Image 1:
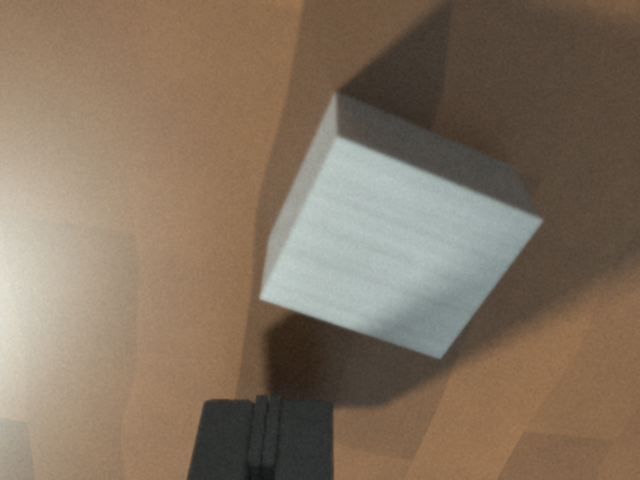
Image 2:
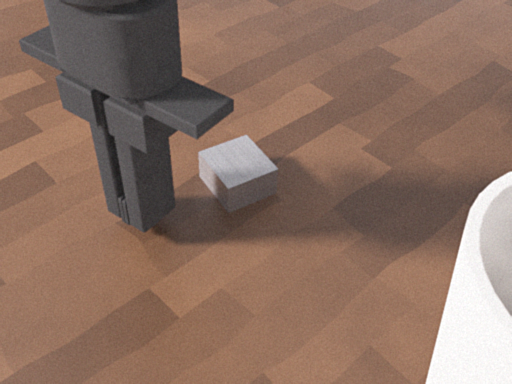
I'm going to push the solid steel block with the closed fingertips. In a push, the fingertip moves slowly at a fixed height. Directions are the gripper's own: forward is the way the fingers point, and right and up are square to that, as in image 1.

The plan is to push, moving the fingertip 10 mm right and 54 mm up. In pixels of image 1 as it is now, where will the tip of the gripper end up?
(321, 192)

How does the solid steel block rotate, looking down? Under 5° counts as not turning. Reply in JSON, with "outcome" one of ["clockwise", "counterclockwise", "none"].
{"outcome": "clockwise"}
